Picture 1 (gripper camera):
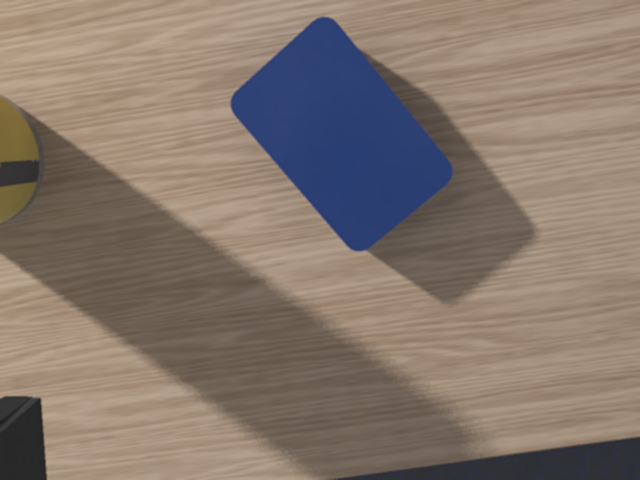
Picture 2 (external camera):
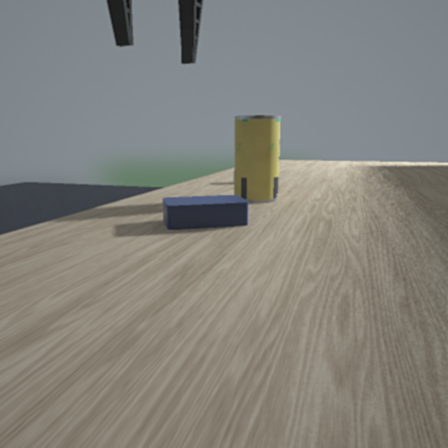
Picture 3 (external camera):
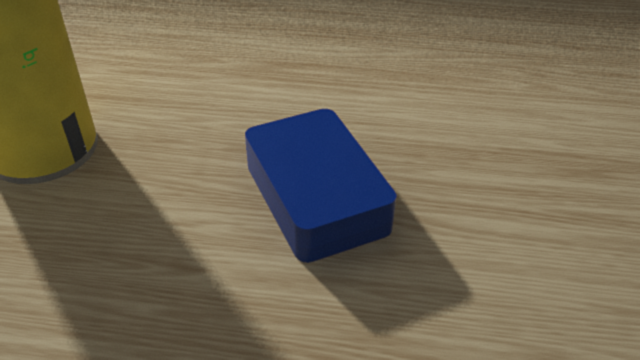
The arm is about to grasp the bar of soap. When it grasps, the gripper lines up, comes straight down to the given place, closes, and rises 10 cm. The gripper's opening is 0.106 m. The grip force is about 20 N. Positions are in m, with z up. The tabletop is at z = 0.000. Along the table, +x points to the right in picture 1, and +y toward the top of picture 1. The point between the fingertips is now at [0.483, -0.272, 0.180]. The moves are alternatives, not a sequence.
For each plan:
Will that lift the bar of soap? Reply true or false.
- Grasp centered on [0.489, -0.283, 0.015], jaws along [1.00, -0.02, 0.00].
false
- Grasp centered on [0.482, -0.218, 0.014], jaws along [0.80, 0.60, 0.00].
true
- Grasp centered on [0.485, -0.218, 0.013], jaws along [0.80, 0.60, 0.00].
true
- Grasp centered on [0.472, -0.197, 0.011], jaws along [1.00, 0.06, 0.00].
true
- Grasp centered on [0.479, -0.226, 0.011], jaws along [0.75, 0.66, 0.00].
true
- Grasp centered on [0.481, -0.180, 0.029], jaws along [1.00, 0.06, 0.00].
false
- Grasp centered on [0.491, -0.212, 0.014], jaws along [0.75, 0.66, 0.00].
true
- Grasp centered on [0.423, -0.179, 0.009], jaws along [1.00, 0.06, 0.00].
false
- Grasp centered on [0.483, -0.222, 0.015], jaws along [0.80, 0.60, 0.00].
true
